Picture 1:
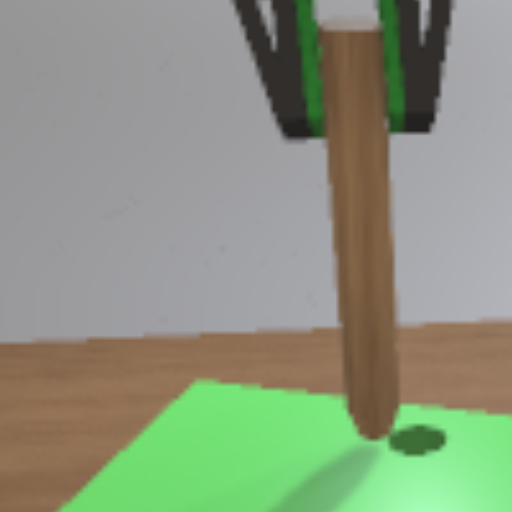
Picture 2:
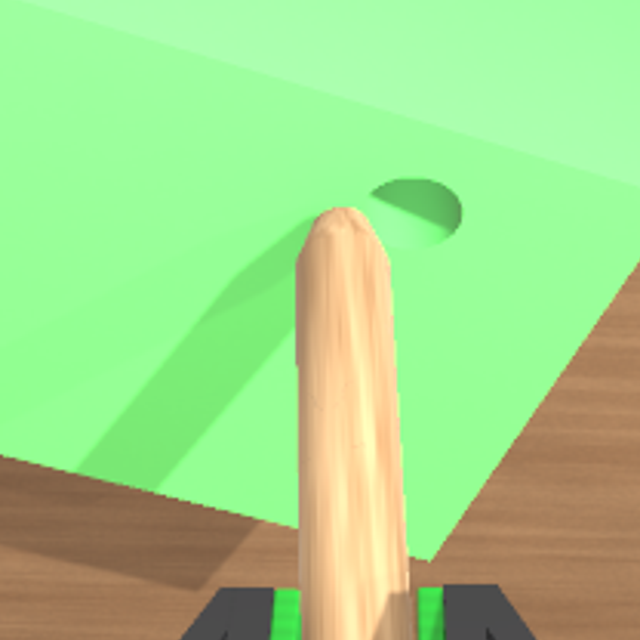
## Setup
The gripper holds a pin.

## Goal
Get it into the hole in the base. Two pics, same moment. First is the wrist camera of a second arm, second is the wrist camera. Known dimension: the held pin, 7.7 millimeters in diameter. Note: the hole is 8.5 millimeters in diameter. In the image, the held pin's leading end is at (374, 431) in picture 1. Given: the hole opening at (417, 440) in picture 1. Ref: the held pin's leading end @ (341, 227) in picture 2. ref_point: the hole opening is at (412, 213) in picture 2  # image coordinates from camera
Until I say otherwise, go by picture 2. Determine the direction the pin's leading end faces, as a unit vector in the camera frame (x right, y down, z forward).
[-0.04, -0.64, 0.77]
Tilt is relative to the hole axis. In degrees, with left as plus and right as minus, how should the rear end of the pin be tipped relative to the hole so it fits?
+2.2°
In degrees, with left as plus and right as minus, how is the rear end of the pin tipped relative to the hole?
-2.2°
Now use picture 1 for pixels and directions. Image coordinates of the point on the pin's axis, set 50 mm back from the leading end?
(352, 66)
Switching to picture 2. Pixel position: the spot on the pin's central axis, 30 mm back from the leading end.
(352, 523)
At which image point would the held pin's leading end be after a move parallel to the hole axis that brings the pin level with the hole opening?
(341, 211)
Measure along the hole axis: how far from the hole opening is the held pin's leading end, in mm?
1.8 mm
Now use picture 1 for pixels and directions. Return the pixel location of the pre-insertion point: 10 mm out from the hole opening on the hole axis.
(412, 377)
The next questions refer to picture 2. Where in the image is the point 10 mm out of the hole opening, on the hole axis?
(413, 303)
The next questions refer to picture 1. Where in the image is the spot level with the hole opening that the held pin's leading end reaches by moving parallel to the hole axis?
(375, 442)
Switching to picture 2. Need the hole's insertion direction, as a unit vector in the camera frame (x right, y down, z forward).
[-0.01, -0.65, 0.76]
